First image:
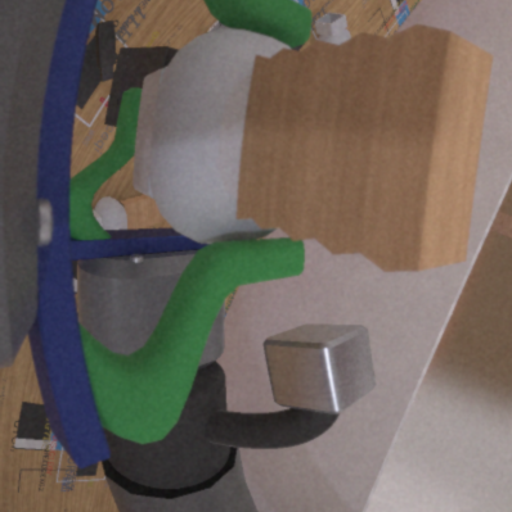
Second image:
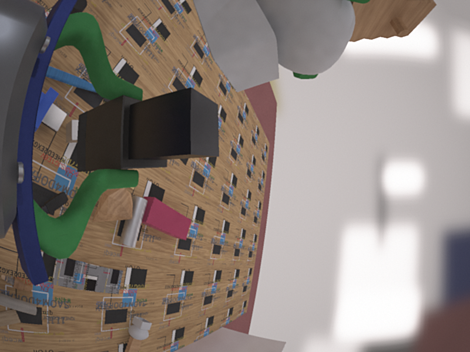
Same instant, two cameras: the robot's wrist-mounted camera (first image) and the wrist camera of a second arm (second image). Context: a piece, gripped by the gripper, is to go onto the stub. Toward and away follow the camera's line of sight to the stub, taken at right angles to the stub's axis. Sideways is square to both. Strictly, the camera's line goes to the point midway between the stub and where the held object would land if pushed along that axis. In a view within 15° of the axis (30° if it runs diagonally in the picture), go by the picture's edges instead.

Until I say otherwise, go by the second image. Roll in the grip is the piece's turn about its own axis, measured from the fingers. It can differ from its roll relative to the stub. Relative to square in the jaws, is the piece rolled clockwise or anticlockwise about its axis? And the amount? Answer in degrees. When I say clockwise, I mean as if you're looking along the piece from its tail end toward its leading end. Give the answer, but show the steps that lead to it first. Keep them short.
Across its leading end, its midline runs from (206, 19) to (227, 79)
Square in the fingers, that would run from (206, 20) to (227, 79)
So it's rolled about 1° anticlockwise
Answer: 1° anticlockwise
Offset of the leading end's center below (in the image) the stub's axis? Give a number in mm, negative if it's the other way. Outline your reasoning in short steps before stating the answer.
Leading end at (215, 46), stub at (206, 125)
Gap along the axis ≈ 8.9 mm
Pushed straight on, it lands at (192, 52)
Its miss has a component of 75.0 px toward the top of the picture
Scale that way ≈ 2.69 px/mm
Offset = 75.0 / 2.69 = 27.9 mm
Answer: -27.9
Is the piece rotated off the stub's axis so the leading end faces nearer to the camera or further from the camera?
nearer
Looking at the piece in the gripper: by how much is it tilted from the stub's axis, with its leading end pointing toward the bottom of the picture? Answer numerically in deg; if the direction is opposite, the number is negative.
12
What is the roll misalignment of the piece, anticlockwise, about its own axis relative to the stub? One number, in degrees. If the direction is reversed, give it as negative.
2
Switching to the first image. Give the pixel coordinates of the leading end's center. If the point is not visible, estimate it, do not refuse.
(185, 135)
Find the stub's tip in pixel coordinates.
(240, 103)
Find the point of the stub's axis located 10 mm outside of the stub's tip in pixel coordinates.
(261, 106)
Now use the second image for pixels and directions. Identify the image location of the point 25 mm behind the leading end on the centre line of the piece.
(285, 23)
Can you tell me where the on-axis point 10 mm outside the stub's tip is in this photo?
(231, 122)
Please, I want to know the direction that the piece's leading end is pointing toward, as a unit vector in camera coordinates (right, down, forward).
[-0.93, 0.27, 0.24]
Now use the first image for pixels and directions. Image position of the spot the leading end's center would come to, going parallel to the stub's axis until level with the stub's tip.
(169, 131)
